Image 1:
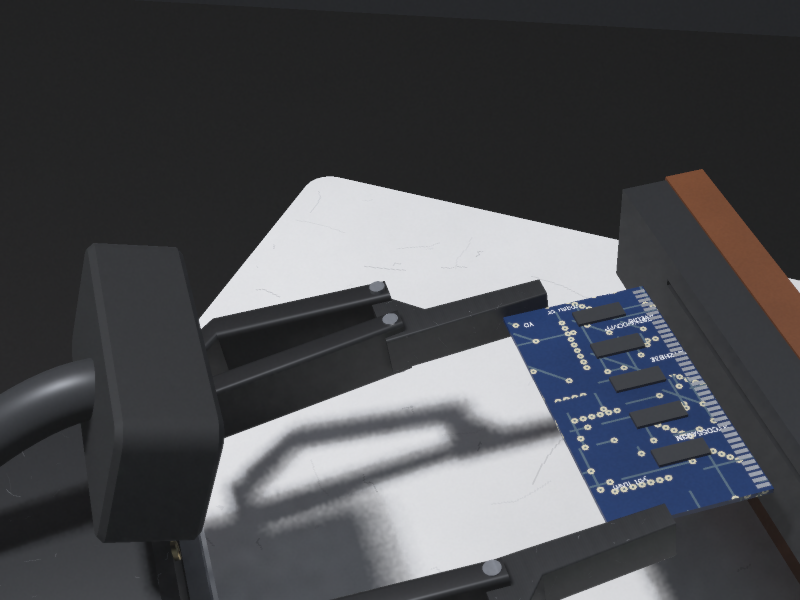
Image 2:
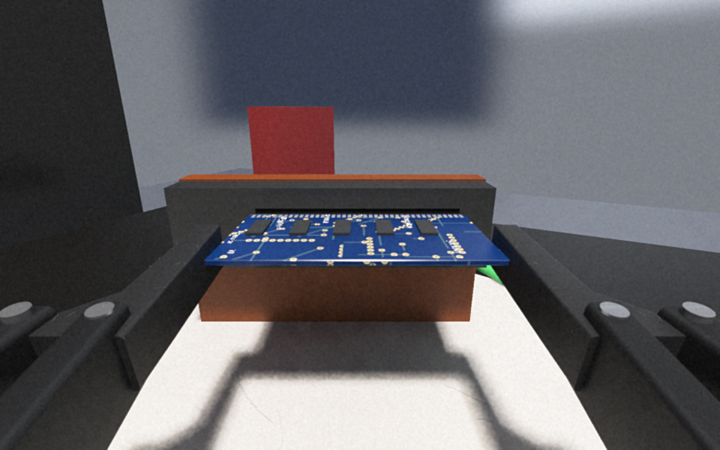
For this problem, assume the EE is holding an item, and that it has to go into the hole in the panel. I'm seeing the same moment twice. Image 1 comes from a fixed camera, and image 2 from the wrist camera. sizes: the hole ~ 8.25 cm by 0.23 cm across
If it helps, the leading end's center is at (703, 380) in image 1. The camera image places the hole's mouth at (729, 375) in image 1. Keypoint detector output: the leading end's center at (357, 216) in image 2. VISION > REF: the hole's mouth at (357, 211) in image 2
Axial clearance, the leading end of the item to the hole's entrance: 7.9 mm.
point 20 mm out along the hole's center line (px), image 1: (662, 391)
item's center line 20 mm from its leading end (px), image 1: (634, 397)
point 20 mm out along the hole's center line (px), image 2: (357, 226)
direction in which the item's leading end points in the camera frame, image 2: [0.00, -0.32, 0.95]
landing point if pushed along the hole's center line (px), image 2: (357, 210)
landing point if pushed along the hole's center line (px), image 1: (729, 374)

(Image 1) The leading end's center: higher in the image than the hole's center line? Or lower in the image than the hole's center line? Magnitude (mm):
0.2 mm higher

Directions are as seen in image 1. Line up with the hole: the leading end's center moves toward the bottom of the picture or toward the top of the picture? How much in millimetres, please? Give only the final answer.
0.2 mm down

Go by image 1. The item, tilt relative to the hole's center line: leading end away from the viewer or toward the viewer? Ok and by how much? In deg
0°

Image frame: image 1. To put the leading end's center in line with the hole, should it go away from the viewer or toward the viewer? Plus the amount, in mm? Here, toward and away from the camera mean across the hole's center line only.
0.0 mm

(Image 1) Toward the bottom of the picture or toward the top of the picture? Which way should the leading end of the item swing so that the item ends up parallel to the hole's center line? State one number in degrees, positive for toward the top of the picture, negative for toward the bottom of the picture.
0
